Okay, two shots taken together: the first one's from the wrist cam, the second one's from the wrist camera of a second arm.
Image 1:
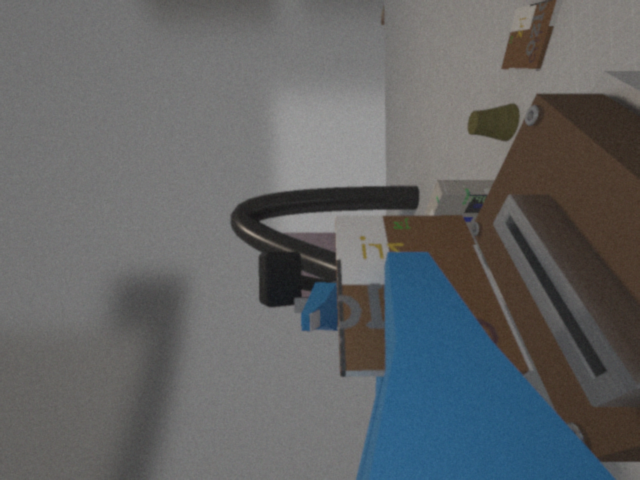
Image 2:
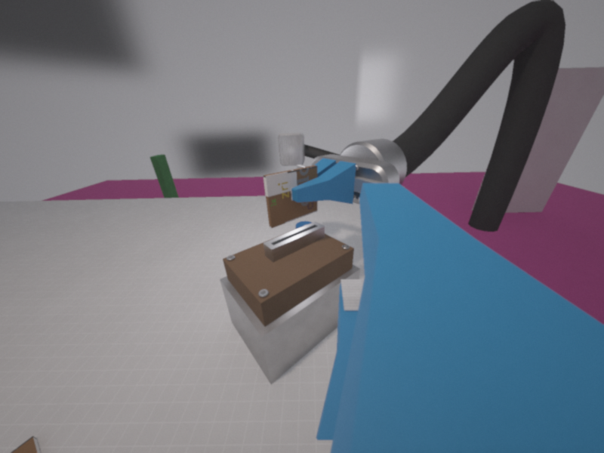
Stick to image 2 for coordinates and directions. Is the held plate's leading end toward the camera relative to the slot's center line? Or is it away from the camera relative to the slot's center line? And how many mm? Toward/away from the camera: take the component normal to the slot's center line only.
away, 0.1 mm

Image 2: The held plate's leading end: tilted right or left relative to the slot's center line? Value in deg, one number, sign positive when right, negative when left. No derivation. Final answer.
0
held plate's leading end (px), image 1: (488, 280)
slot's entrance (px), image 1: (543, 280)
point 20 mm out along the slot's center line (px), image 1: (472, 280)
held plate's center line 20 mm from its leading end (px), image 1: (418, 280)
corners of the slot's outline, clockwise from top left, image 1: (509, 214), (605, 371), (593, 377), (504, 223)
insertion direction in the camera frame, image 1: [1.00, 0.00, 0.00]
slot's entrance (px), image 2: (296, 233)
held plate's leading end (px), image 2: (295, 218)
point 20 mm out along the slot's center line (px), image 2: (294, 214)
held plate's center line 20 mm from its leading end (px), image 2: (293, 197)
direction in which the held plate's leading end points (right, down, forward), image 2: [0.02, 0.89, 0.46]
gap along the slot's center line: 15.5 mm
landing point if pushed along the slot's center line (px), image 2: (295, 233)
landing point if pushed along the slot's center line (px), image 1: (543, 280)
